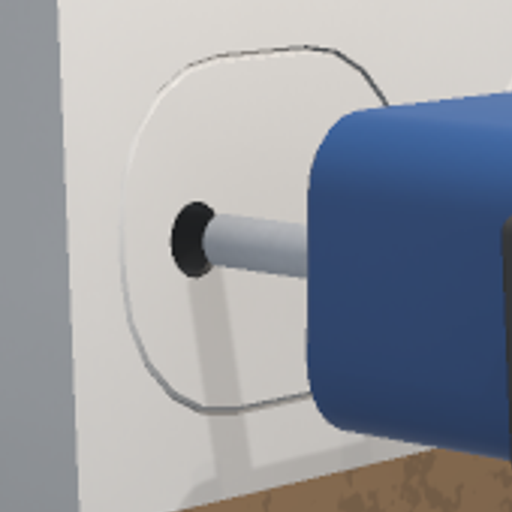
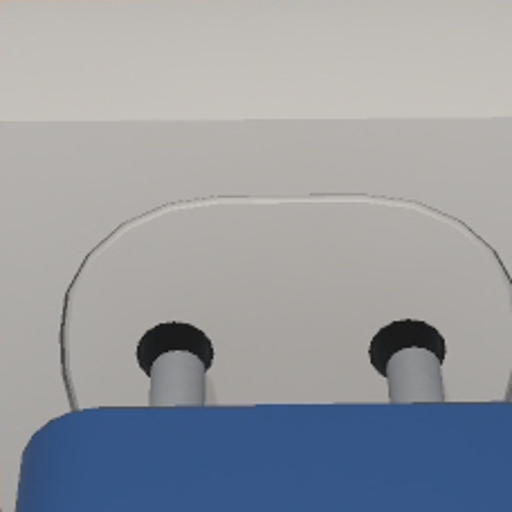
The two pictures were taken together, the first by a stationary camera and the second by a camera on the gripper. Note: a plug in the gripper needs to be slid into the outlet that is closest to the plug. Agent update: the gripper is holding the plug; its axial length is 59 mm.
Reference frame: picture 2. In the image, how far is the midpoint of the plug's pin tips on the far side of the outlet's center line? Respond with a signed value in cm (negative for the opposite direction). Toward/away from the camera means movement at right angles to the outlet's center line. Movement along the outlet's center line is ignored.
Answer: -0.01

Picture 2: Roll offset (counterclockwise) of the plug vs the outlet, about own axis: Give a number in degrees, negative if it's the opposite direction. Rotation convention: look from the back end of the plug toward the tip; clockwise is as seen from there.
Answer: 0

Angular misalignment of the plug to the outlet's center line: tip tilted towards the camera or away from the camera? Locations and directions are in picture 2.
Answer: Towards

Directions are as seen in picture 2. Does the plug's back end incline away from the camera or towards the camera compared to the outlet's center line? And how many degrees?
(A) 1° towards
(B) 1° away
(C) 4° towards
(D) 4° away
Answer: D
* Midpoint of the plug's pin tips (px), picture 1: [290, 227]
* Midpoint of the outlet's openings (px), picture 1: [271, 228]
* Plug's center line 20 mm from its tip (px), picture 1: [481, 252]
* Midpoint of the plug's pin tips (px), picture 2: [295, 365]
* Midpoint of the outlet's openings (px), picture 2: [291, 352]
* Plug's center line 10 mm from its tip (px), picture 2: [299, 451]
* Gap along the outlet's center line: 0.19 cm
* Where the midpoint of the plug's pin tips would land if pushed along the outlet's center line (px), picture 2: [295, 351]
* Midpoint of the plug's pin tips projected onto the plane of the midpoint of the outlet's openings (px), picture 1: [273, 226]

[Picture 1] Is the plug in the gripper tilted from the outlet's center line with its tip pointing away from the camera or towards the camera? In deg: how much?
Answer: Towards, 1°

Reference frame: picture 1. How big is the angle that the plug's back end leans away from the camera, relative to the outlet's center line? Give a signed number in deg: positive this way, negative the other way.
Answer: 1

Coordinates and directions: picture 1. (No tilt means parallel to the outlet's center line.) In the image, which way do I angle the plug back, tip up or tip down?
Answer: Tip down

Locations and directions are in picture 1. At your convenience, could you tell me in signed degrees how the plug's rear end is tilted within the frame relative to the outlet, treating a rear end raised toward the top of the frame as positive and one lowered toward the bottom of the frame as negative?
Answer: -4°
